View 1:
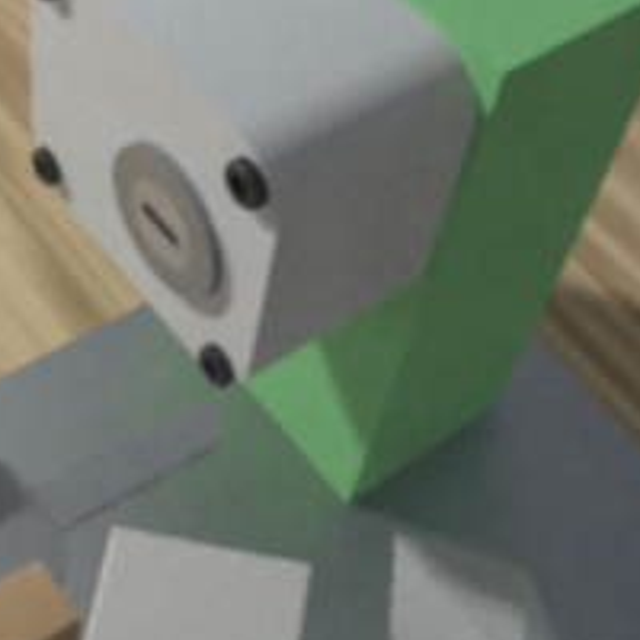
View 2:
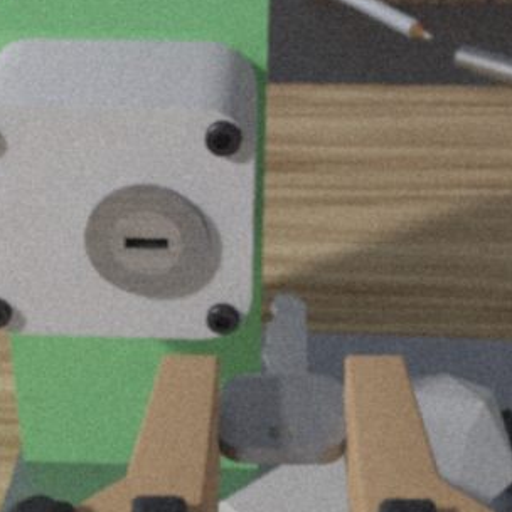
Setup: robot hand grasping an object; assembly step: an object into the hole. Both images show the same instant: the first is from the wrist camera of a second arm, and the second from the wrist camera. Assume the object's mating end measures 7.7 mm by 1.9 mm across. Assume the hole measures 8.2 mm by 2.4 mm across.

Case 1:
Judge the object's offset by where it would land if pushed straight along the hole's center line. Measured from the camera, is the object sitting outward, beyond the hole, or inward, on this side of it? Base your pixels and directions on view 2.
Outward
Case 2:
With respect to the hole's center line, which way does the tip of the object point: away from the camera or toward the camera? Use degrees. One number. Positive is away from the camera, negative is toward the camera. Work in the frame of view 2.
2
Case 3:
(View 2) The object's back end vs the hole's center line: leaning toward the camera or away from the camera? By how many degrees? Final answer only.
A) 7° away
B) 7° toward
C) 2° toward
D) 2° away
C
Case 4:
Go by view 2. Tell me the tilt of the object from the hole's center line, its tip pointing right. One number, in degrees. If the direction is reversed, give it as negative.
1
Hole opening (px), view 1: [160, 224]
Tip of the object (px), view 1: [215, 414]
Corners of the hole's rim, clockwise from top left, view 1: [143, 199], [178, 238], [177, 249], [143, 210]
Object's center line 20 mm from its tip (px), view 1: [83, 486]
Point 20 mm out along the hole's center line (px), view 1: [35, 287]
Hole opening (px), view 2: [146, 243]
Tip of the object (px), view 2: [284, 298]
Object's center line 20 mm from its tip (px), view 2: [283, 360]
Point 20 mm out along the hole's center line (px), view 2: [134, 301]
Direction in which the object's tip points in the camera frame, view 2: [0.07, -0.48, 0.88]
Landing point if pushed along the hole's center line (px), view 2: [284, 271]
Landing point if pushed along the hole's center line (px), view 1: [272, 380]
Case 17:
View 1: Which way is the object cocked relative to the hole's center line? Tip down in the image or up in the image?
Down
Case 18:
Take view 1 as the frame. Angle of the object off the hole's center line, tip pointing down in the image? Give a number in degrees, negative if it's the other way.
2
